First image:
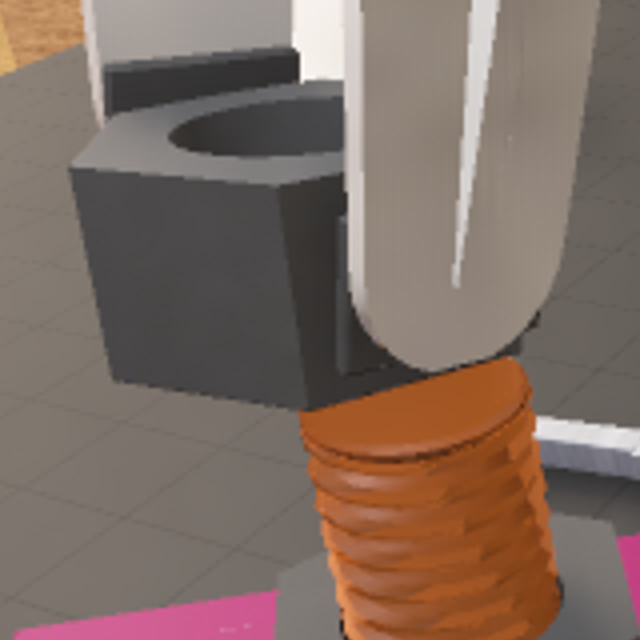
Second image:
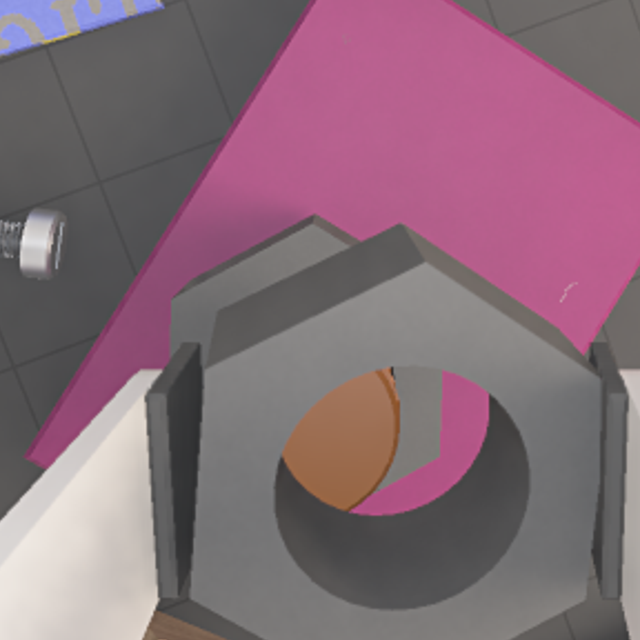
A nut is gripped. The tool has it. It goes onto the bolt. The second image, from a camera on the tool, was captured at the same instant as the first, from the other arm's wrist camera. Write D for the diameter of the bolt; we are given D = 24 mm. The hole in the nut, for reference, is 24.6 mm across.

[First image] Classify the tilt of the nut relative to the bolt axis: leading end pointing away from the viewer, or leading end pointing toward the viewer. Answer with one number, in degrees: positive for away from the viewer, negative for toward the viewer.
-5
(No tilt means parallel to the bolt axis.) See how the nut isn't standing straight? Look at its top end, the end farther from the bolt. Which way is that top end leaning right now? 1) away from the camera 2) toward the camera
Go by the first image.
1
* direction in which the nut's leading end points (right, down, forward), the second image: [-0.16, -0.15, 0.98]
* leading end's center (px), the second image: [383, 413]
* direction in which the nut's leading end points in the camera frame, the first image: [0.04, 0.89, 0.46]
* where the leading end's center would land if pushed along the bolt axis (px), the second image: [381, 402]
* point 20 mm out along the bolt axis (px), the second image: [296, 485]
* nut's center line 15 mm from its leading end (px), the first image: [308, 181]
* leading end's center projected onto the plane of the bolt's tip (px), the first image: [337, 372]
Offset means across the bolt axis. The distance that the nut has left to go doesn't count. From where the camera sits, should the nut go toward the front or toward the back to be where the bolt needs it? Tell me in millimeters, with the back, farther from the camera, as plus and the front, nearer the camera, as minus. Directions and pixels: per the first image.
-7 mm
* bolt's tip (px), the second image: [302, 430]
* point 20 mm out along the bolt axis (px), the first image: [378, 200]
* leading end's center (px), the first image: [328, 328]
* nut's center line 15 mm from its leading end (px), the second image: [398, 467]
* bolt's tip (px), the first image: [412, 390]
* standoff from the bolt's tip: 5 mm
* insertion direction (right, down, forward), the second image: [-0.12, -0.05, 0.99]
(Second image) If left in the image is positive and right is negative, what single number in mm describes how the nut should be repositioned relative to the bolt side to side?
+9 mm
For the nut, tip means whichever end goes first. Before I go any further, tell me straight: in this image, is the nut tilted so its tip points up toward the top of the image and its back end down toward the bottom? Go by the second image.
Yes
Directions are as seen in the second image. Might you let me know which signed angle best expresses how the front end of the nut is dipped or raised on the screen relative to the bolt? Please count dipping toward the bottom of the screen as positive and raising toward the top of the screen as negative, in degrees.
-6°
